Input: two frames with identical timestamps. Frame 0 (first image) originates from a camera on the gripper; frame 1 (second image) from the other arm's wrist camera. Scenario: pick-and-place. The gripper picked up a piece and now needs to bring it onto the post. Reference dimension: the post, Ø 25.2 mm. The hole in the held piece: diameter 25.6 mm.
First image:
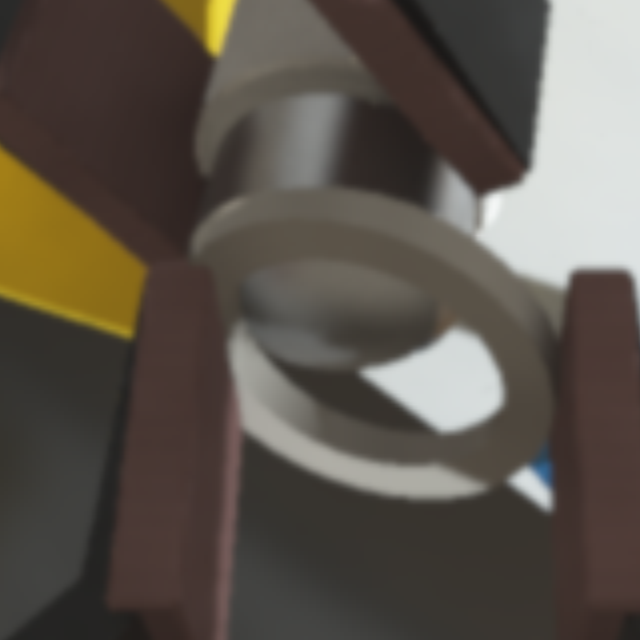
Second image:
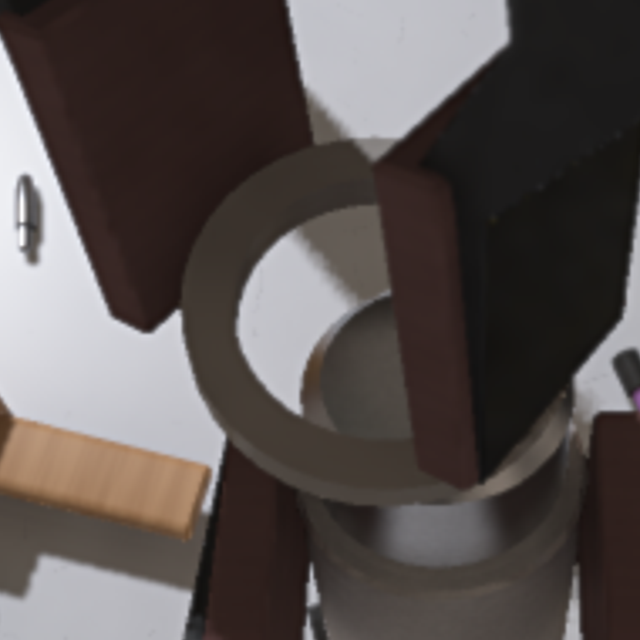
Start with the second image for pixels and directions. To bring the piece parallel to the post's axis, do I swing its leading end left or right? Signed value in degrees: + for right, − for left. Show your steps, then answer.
Leading end at (383, 327)
10 mm back along its center line: (386, 266)
If it were straight, that would be at (376, 248)
The difference has a component of 9.6 px right
At about 12.27 px/mm, that's 9.6 / 12.27 = 0.8 mm
Its back end leans asin(0.8 / 10) = 5° that way, so its leading end points left
So: +5
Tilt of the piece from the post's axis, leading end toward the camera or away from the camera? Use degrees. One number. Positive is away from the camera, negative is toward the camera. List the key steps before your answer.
If it were straight, the piece would be seen about 40° from end-on
It's seen about 29° from end-on
Its back end leans 40 - 29 = 11° toward the camera, so its leading end points away from the camera
So: +11
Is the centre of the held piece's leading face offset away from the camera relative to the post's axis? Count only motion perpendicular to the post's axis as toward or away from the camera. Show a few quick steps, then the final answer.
The second image: leading end at (383, 327), post at (437, 374)
The first image: leading end at (375, 336), post at (322, 301)
Let g be the gap along the axis, d the offset away from the second image's camera, and s the offset to the right in the second image
s ≈ -4.5 mm
In the second image it looks 4.4 mm out along the axis: 0.61 g + 0.79 d + 0.03 s = 4.4
In the first image it looks 5.2 mm across the axis (right is positive): 0.75 d - 0.66 s = 5.2
Solving: g = 3.6 mm, d = 3.0 mm
So: yes
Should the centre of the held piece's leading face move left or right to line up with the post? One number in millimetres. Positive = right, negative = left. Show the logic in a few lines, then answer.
Leading end at (383, 327), post at (437, 374)
Gap along the axis ≈ 3.6 mm
Pushed straight on, it lands at (385, 352)
Its miss has a component of 49.7 px left
Scale that way ≈ 11.04 px/mm
Offset = 49.7 / 11.04 = 4.5 mm
So: +4.5
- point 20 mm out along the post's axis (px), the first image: (283, 493)
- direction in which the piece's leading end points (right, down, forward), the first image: [0.28, -0.73, 0.62]
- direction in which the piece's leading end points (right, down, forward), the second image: [-0.09, 0.36, 0.93]
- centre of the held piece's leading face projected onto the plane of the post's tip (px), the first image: (381, 304)
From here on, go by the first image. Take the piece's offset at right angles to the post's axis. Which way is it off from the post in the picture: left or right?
Right
